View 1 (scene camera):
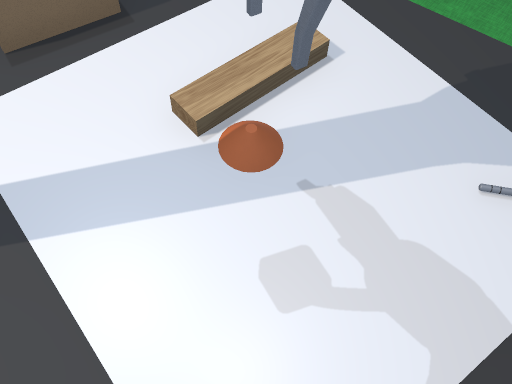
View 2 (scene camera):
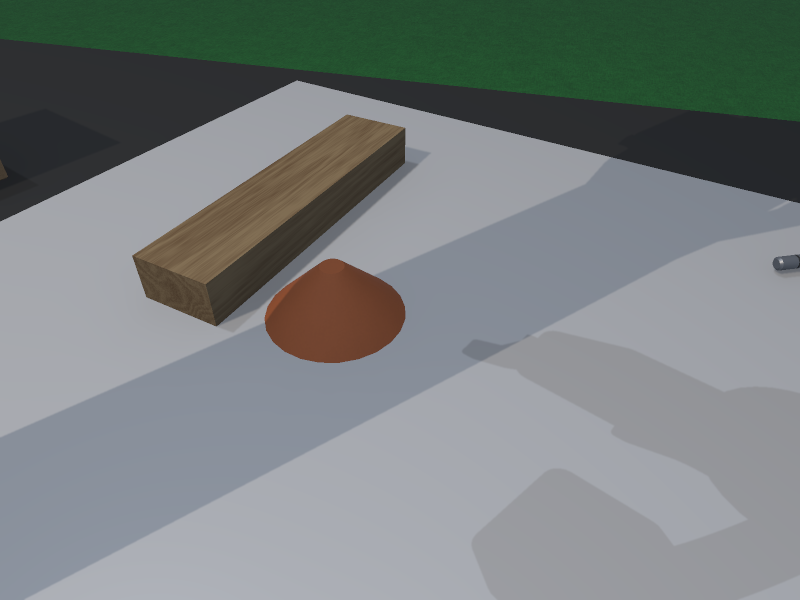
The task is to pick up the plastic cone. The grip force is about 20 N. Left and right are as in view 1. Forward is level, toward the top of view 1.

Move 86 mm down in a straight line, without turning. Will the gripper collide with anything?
No.
